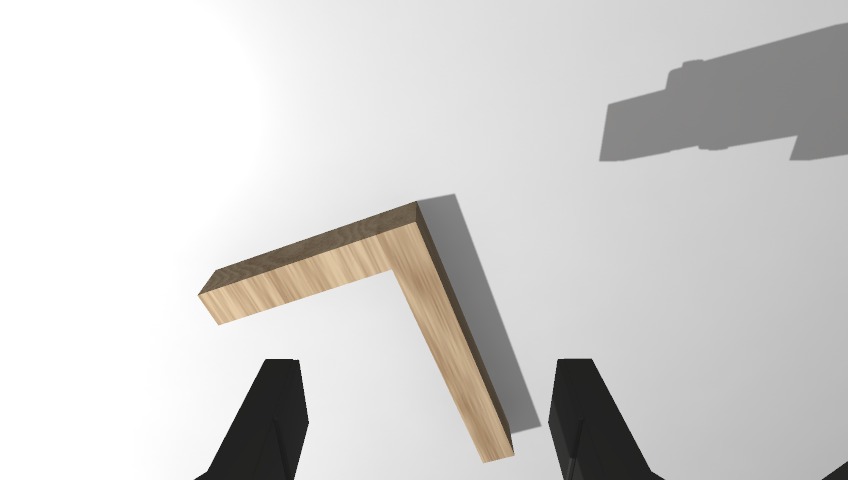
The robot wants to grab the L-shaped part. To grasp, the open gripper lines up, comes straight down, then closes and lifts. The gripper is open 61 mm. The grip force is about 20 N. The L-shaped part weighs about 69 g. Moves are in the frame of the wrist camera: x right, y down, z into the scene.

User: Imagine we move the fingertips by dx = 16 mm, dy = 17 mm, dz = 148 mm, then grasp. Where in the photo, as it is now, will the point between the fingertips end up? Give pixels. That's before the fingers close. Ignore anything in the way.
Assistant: (455, 341)

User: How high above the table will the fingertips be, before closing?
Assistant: 10 mm

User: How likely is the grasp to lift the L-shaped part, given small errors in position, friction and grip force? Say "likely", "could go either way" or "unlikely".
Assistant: likely

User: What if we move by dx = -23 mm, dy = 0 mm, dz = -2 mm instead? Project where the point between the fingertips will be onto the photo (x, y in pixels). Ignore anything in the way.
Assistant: (334, 394)

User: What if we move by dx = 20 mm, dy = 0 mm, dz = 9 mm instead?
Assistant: (504, 381)

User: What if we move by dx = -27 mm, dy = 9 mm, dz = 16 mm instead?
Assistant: (331, 405)

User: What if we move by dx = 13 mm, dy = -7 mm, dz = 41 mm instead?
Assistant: (466, 332)

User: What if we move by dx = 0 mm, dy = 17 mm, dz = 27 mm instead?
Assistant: (427, 420)

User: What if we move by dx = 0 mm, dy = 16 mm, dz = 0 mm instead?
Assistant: (428, 456)
